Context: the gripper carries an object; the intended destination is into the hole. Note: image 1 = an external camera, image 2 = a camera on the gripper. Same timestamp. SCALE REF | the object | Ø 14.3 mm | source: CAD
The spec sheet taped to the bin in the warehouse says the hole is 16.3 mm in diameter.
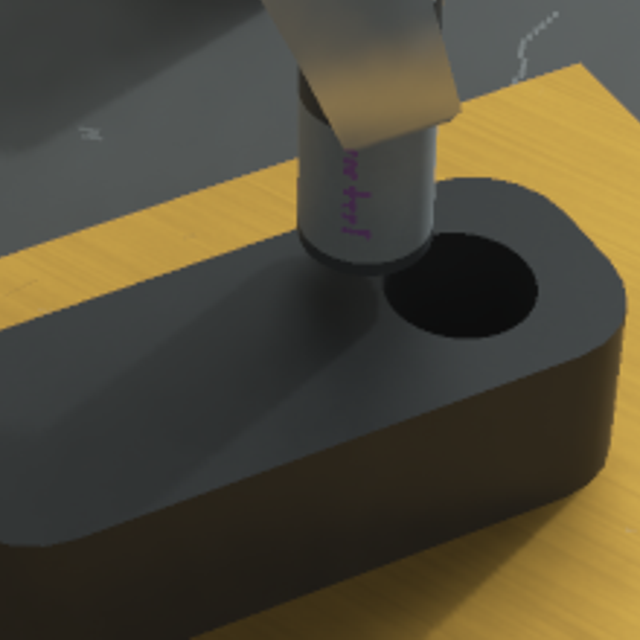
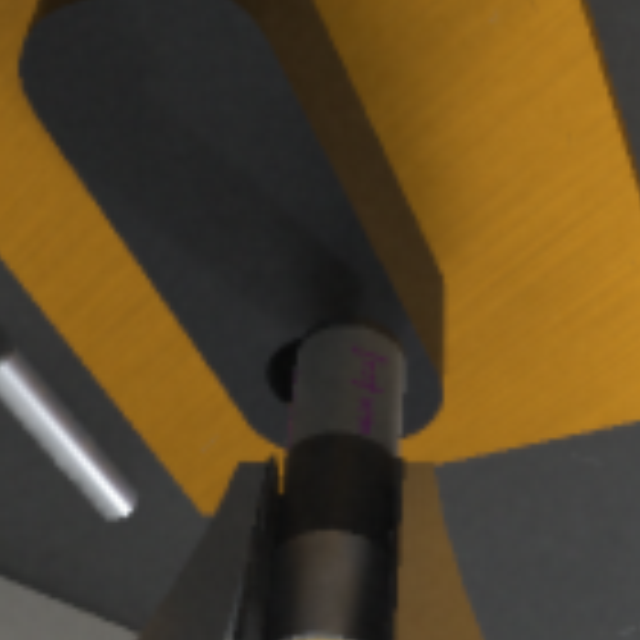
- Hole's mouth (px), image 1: (459, 284)
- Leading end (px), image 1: (364, 232)
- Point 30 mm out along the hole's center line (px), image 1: (474, 70)
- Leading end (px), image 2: (351, 353)
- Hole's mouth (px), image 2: (323, 377)
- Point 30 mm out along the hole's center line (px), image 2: (309, 548)
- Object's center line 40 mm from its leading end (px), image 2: (330, 598)
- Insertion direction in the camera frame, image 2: [0.01, -0.78, 0.63]
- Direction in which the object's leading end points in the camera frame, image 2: [0.03, -0.77, 0.64]
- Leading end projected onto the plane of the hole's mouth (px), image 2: (353, 329)
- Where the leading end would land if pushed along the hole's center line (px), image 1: (363, 262)
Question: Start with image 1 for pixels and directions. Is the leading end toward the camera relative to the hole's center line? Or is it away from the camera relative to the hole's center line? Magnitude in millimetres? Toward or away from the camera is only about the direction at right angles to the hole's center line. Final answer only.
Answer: Away, 2.3 mm
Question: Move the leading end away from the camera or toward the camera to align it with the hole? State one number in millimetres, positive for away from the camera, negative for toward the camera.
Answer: -2.3
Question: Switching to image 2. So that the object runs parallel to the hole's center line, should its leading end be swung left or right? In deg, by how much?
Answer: Left, 0.7°
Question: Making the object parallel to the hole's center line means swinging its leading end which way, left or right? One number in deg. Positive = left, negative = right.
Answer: 0.7
